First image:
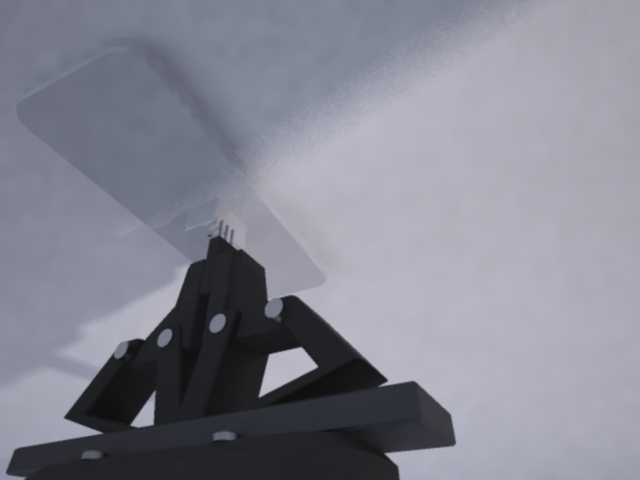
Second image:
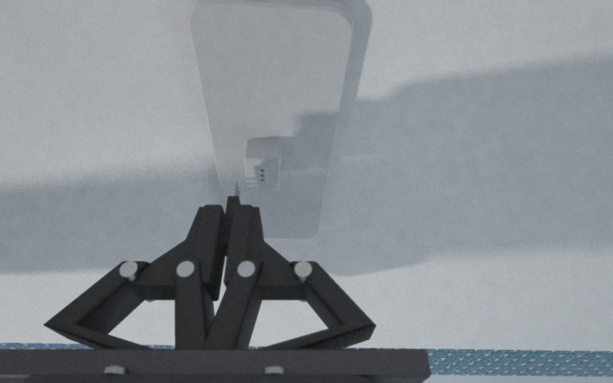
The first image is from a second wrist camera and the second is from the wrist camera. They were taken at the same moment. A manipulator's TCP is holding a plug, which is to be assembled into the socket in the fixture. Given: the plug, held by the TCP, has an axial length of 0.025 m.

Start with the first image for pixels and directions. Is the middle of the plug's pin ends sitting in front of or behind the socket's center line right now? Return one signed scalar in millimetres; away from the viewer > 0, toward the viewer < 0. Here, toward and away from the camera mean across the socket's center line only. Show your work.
The first image: tip at (227, 225), socket at (214, 240)
The second image: tip at (237, 187), socket at (262, 175)
Let g be the gap along the axis, d the offset away from the first image's camera, and s the offset to the right in the first image
s ≈ 3.0 mm
In the first image it looks -4.9 mm out along the axis: 0.81 g + 0.59 d - 0.01 s = -4.9
In the second image it looks 4.7 mm out along the axis: 0.77 g - 0.51 d - 0.37 s = 4.7
Solving: g = 1.1 mm, d = -9.7 mm
Answer: -9.7
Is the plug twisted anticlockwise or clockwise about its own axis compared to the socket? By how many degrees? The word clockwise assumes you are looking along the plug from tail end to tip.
4° anticlockwise
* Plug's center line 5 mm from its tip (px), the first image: (225, 239)
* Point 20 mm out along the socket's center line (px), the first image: (205, 296)
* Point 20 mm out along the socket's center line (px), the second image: (257, 226)
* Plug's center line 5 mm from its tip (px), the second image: (236, 198)
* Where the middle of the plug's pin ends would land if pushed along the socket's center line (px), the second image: (238, 184)
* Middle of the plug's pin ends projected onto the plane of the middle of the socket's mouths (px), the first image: (228, 223)
